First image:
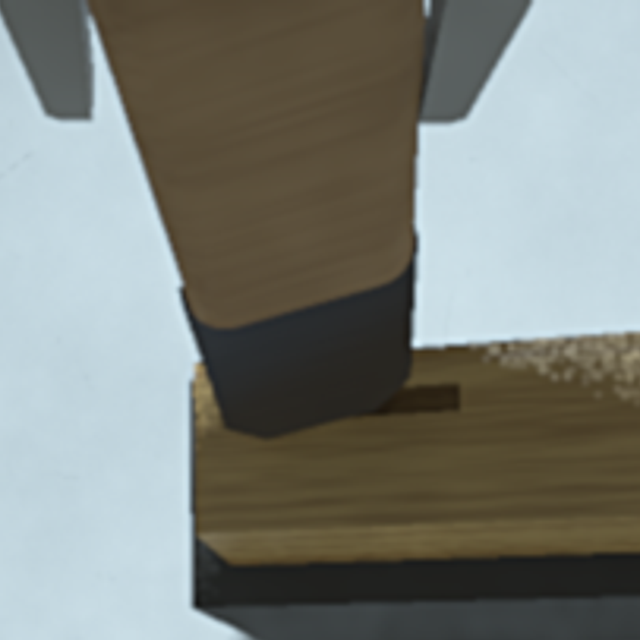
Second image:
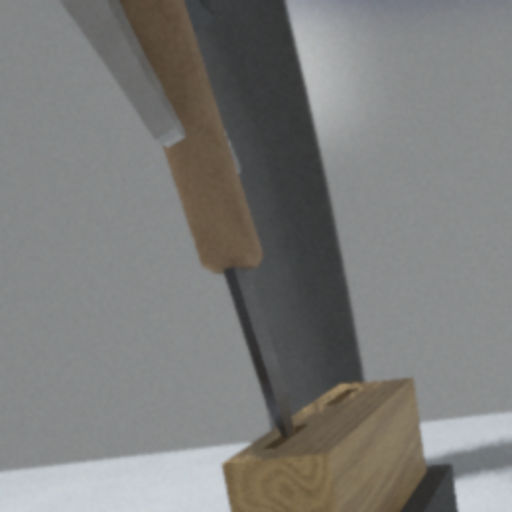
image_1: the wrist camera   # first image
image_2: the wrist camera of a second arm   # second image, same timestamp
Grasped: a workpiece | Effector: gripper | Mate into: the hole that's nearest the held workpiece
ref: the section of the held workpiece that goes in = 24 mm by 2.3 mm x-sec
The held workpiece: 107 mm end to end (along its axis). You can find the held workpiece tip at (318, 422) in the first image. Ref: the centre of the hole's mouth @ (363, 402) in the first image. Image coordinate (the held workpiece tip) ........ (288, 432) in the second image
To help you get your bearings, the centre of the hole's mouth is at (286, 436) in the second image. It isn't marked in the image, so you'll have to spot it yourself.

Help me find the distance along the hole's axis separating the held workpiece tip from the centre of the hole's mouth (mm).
1.9
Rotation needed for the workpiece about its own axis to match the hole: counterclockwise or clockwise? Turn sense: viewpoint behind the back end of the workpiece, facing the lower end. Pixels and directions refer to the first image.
Clockwise
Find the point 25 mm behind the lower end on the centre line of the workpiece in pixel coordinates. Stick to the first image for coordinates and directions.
(305, 328)
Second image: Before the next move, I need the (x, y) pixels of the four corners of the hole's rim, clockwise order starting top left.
(260, 449), (295, 425), (309, 424), (276, 448)
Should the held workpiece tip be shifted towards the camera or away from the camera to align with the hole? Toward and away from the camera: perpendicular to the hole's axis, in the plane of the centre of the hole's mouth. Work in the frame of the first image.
Away
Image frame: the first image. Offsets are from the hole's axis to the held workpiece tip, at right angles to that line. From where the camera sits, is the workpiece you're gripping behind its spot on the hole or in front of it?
In front
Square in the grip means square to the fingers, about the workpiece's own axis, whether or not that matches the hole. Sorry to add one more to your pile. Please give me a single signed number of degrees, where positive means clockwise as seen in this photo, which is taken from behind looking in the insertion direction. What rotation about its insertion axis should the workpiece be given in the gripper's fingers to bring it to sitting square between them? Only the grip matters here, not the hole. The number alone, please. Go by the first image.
12
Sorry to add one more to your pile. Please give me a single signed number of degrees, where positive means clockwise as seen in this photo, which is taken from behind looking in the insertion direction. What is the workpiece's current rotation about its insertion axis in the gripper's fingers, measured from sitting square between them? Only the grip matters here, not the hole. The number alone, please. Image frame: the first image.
-12
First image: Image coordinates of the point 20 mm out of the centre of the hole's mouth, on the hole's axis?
(354, 353)
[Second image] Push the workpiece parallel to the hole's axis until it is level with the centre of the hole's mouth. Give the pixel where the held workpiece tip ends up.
(289, 440)
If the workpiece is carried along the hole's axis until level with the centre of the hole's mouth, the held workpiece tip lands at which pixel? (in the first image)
(320, 425)
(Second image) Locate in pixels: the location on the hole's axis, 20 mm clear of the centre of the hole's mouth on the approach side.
(271, 352)
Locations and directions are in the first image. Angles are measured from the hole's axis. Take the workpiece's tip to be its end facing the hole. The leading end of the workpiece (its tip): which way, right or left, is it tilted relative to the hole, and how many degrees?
Left, 4°
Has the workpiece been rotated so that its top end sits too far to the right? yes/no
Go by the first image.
yes
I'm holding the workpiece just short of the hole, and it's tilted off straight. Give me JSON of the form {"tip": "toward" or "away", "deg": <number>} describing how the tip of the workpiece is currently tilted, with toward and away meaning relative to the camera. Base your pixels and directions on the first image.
{"tip": "toward", "deg": 8}
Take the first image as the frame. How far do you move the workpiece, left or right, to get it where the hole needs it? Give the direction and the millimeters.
6.2 mm right
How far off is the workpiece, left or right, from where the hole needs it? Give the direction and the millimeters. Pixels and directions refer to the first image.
6.2 mm left
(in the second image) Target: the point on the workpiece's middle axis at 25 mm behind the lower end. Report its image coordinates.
(254, 326)
